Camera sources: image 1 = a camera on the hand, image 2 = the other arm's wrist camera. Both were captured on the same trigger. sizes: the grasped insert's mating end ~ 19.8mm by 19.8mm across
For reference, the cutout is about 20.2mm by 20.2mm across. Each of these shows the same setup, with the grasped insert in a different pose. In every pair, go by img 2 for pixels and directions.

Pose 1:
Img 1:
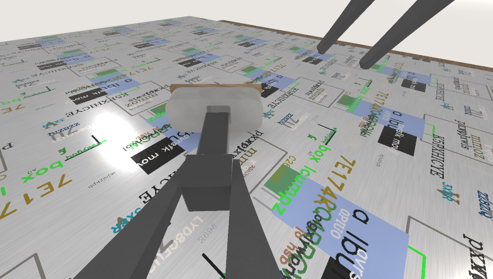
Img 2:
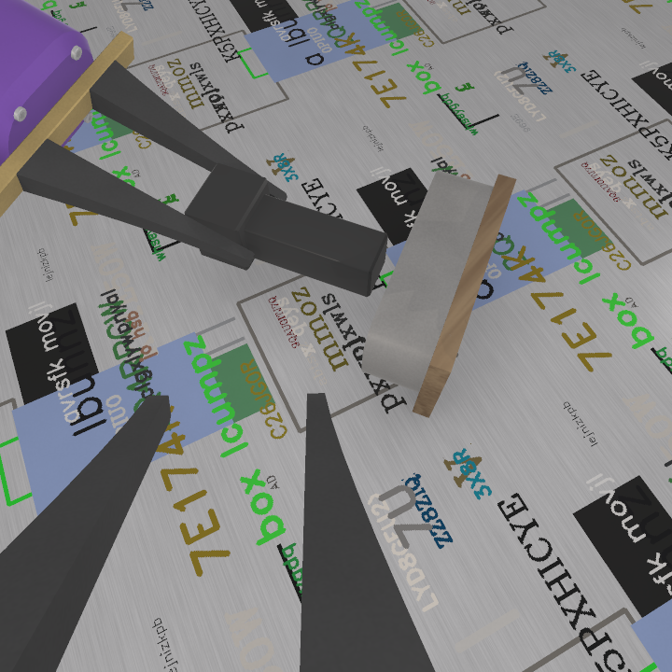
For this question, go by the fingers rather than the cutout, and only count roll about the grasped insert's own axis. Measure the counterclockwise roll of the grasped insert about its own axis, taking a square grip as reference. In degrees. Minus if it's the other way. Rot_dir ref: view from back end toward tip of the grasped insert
0
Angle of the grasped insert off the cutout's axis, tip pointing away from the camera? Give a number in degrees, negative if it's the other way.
0
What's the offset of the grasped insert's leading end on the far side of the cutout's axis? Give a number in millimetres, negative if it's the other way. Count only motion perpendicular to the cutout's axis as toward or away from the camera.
0
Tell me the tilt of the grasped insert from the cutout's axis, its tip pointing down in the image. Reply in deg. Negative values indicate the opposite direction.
0
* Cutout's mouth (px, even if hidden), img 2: (398, 273)
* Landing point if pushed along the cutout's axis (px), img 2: (398, 273)
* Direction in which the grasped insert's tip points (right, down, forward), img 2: [0.93, 0.34, -0.18]

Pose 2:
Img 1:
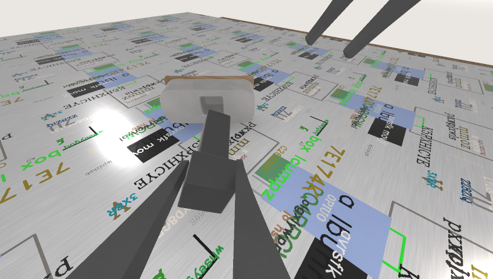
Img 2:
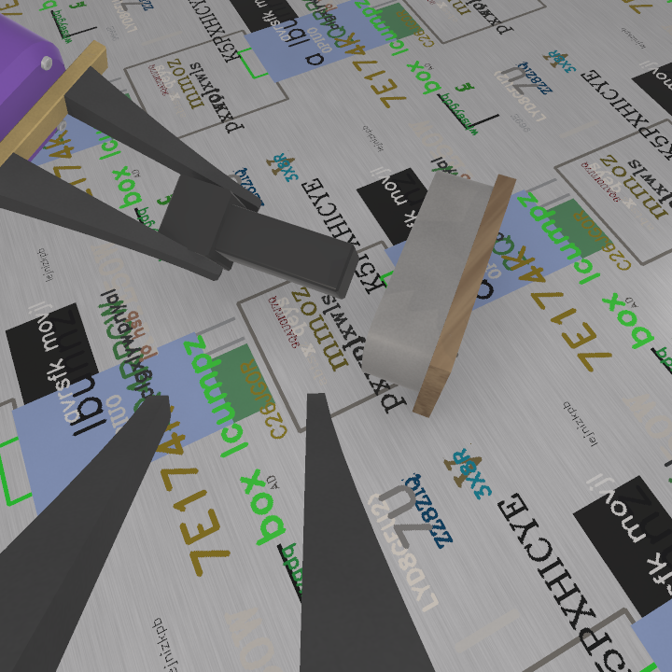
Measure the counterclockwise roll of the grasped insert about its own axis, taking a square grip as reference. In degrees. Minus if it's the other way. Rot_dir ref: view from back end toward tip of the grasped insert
-22
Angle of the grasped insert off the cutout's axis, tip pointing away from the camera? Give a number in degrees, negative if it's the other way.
0
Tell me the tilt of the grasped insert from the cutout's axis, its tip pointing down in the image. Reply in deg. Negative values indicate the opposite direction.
0
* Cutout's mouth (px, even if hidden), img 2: (398, 273)
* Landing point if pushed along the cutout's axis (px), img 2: (393, 288)
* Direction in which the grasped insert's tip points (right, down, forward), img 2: [0.93, 0.34, -0.18]

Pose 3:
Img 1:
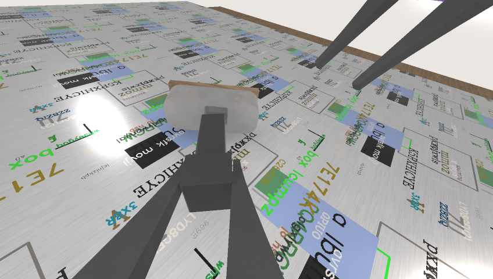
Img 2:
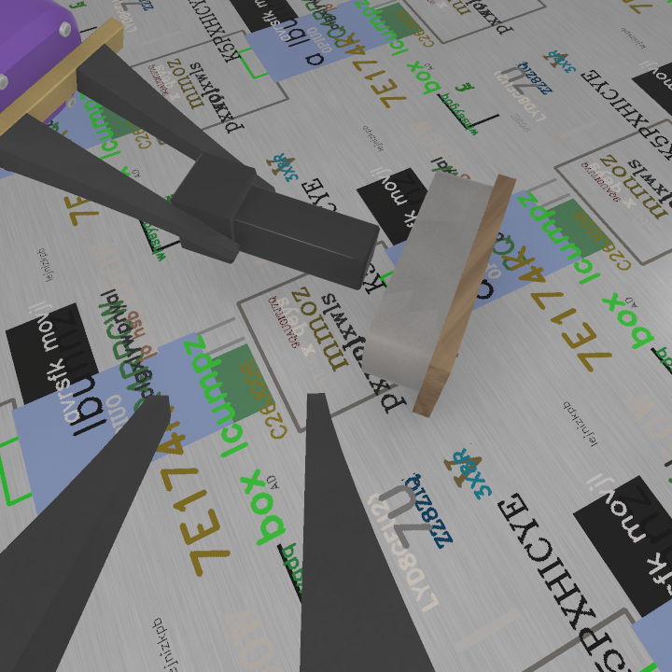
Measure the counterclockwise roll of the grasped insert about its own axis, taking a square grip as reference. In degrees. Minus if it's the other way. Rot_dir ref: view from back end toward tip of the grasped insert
0
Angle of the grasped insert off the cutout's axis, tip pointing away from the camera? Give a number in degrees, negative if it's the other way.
6
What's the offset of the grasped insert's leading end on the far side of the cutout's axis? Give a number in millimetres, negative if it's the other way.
-1
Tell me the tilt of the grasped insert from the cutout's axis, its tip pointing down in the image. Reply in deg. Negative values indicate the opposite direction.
0
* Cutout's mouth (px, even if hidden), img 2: (398, 273)
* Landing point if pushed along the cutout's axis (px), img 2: (400, 269)
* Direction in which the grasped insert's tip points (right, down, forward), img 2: [0.94, 0.32, -0.07]

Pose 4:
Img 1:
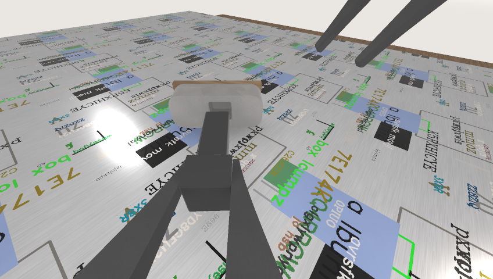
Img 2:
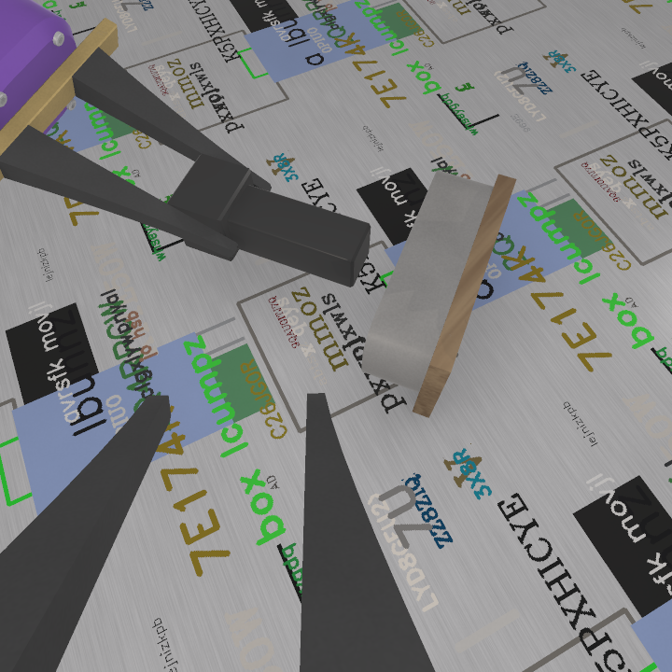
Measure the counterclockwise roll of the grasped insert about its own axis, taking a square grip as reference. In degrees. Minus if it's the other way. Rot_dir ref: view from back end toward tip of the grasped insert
0
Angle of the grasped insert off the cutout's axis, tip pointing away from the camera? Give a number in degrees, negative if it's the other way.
0
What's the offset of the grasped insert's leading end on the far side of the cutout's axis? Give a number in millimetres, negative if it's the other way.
-1
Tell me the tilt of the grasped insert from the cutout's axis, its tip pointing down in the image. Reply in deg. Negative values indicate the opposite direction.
0
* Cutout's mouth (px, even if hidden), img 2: (398, 273)
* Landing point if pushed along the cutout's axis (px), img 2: (399, 269)
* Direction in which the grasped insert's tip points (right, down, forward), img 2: [0.93, 0.34, -0.18]

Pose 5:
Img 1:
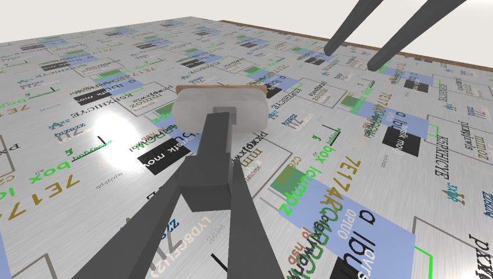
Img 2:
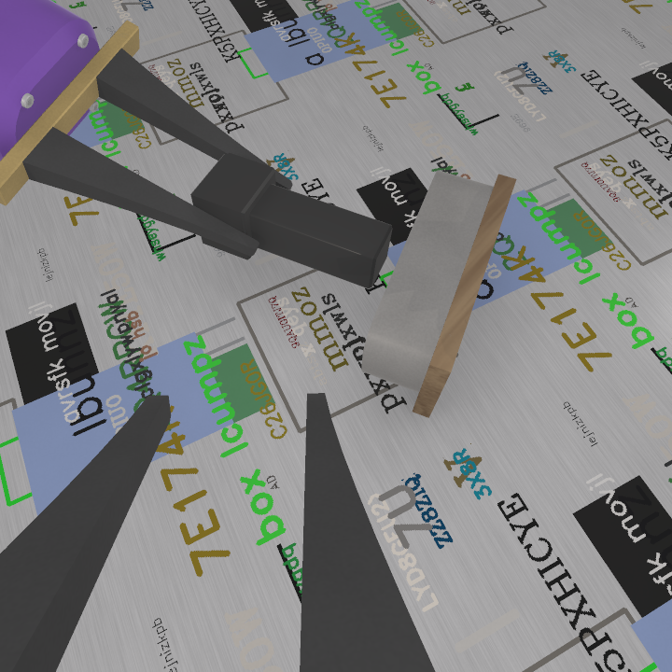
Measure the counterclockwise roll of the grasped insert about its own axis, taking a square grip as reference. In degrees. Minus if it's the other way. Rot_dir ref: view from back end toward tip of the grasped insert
7
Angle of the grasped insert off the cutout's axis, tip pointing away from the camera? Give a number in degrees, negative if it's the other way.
0
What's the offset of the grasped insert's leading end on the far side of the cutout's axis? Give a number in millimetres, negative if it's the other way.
1
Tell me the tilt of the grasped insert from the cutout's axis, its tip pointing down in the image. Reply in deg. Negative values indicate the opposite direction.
1
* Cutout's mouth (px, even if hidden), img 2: (398, 273)
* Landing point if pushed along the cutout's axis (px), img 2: (402, 264)
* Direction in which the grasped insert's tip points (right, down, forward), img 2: [0.92, 0.36, -0.17]
